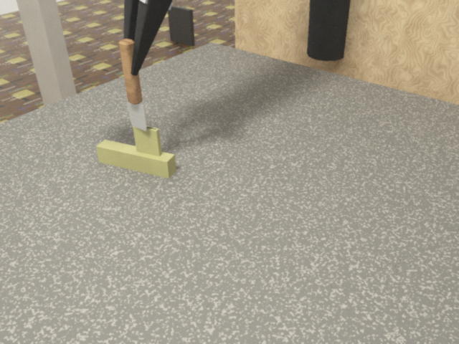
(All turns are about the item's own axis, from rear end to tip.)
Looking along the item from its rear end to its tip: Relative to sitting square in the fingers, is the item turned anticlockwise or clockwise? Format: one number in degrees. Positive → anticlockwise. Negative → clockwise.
22
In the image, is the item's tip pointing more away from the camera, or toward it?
Away
